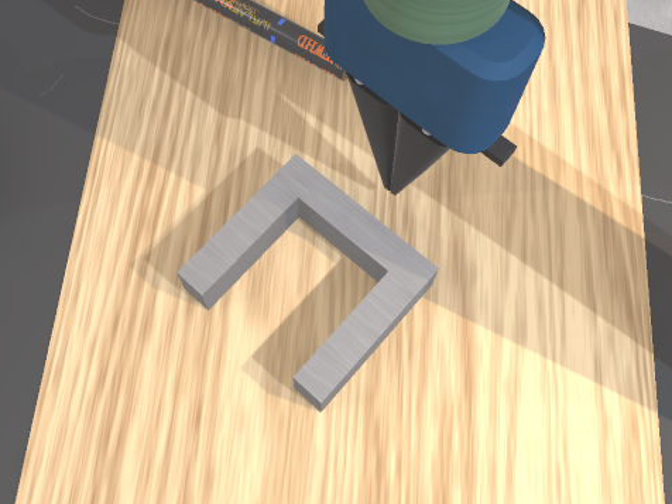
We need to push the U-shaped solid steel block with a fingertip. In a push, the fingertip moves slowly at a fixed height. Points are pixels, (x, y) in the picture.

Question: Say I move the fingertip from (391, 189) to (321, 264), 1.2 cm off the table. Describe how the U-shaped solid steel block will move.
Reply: It slides along with almost no turn.
